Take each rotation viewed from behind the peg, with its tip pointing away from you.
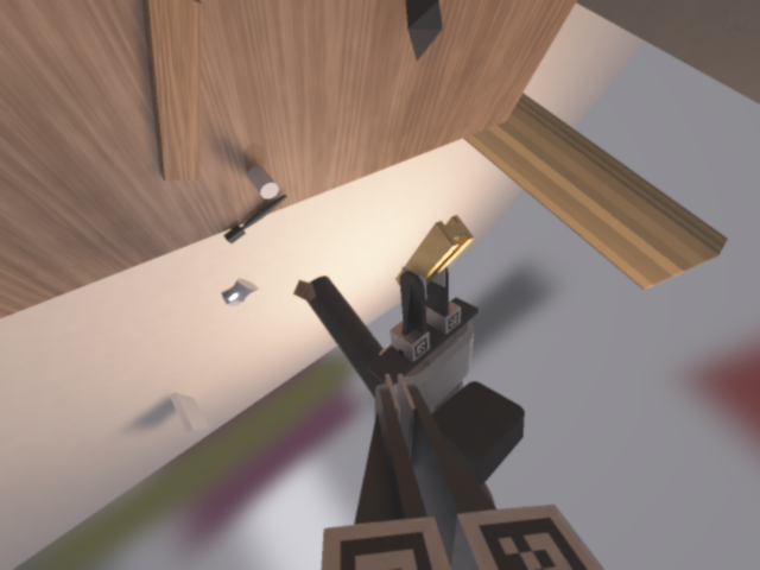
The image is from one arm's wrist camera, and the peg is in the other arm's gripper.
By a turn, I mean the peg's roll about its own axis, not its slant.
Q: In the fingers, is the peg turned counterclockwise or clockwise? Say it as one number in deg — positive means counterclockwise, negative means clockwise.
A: 6.9
